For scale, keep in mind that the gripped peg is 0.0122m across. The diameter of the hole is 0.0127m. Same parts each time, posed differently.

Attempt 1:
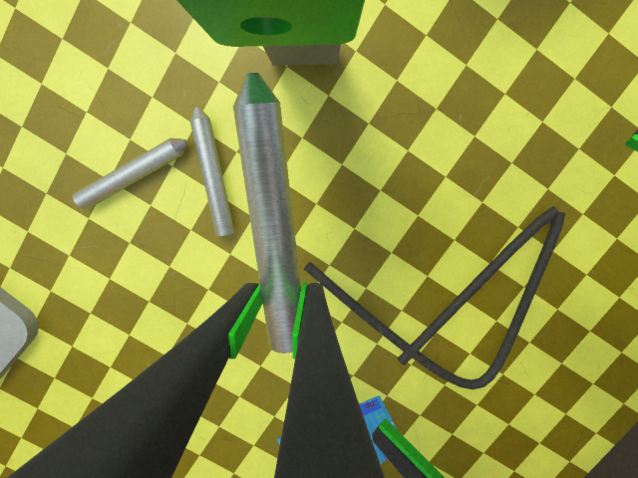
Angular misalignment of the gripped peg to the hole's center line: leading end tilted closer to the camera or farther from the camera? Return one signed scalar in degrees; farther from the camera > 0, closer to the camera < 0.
-7

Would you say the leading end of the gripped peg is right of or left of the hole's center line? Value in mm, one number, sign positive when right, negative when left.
-4.0

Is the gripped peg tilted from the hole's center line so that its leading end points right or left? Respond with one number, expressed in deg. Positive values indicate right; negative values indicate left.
-4

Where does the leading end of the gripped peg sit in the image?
[252, 73]

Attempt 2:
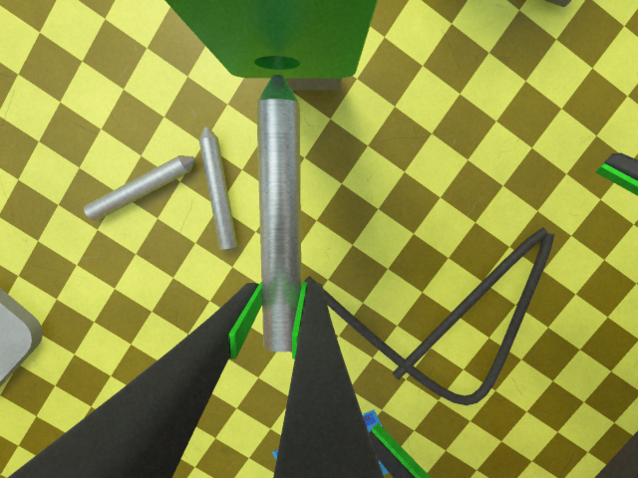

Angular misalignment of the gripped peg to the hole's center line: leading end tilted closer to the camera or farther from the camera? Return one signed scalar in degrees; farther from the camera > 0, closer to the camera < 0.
0

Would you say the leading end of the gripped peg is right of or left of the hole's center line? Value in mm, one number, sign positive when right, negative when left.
0.0

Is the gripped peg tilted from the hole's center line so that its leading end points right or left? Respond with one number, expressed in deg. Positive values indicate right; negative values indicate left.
0

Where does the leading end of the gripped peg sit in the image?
[277, 76]

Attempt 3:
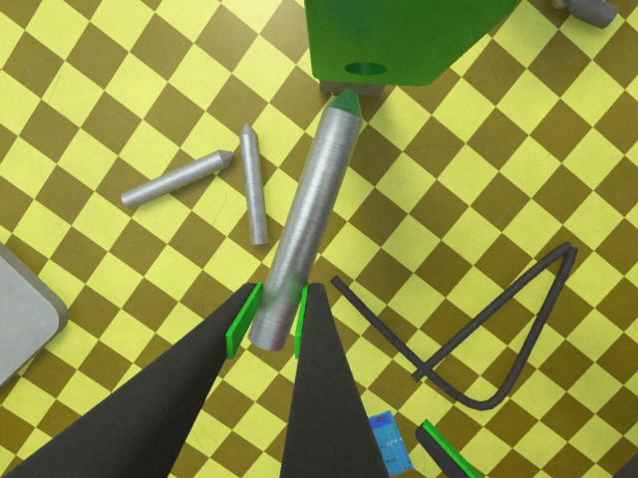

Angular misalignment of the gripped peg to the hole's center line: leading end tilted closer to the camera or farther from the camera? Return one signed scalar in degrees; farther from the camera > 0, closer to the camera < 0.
3

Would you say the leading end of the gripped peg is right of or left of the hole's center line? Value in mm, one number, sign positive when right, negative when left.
-3.5

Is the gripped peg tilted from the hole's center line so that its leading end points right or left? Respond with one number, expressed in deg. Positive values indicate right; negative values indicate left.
16

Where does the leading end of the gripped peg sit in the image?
[352, 90]

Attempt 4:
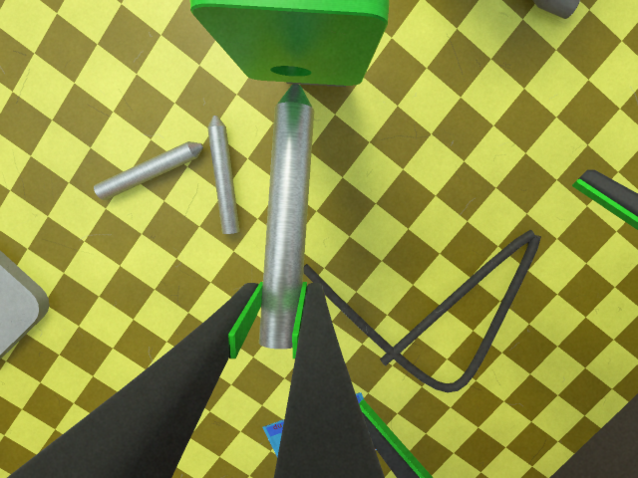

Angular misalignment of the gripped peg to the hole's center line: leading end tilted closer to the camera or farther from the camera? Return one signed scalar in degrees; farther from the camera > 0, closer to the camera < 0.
11

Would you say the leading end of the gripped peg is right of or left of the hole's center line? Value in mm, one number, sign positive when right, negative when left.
1.8

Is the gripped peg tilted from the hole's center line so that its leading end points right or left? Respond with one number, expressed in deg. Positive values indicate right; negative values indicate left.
2

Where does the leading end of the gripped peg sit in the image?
[296, 86]

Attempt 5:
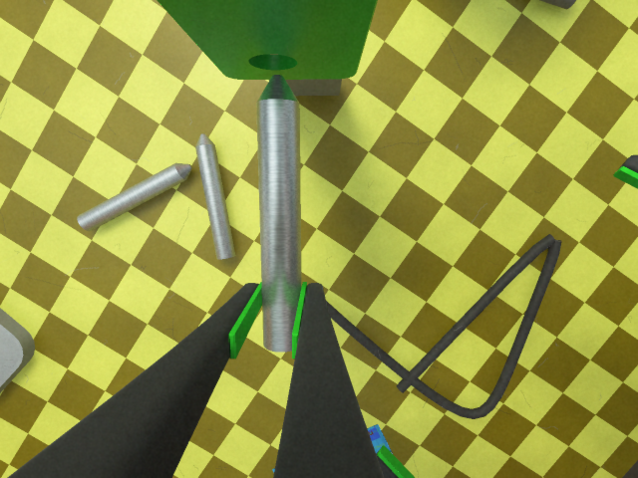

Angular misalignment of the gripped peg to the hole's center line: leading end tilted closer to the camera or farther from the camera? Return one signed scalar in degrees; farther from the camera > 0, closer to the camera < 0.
-1

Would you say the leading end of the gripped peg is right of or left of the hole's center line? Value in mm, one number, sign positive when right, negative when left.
1.1

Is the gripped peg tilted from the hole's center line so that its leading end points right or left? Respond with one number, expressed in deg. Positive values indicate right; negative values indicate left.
0

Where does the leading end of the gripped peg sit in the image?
[277, 76]

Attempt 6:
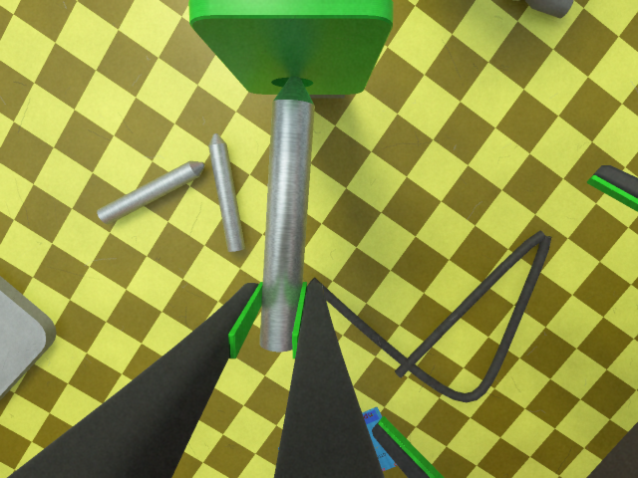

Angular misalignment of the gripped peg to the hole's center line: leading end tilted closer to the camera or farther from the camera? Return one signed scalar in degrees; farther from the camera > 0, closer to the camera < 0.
1

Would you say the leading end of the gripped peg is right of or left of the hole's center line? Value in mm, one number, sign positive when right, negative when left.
0.9

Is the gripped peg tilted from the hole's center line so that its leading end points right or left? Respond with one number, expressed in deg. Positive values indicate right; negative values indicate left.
4

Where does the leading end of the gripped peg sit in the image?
[295, 77]

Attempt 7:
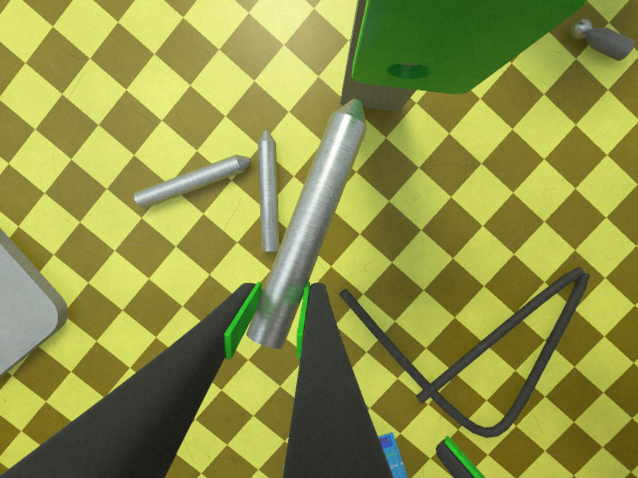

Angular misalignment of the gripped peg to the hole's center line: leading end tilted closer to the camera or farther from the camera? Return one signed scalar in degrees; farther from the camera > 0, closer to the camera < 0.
9

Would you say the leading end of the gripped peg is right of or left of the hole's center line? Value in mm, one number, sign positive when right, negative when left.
-14.2

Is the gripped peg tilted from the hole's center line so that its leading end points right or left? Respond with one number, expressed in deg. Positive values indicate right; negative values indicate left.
13

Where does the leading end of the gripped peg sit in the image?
[357, 101]

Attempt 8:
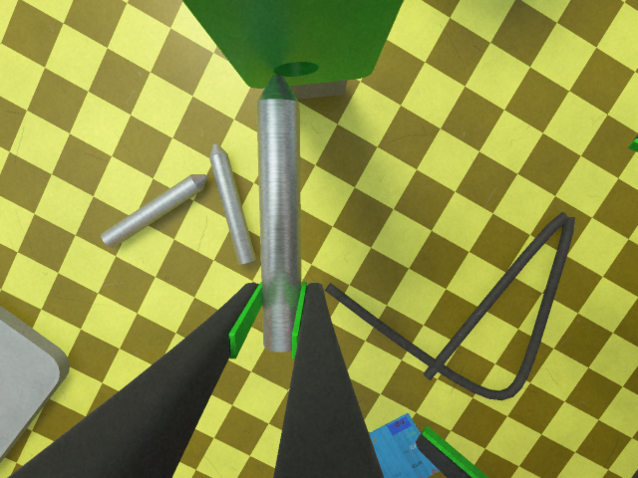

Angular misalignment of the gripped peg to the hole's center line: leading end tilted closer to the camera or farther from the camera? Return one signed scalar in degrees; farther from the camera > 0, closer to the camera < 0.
-2

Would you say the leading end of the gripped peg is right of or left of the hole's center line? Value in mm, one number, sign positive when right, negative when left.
-5.3

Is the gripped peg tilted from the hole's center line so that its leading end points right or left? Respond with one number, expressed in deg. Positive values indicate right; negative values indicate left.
5

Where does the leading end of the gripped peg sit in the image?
[277, 76]
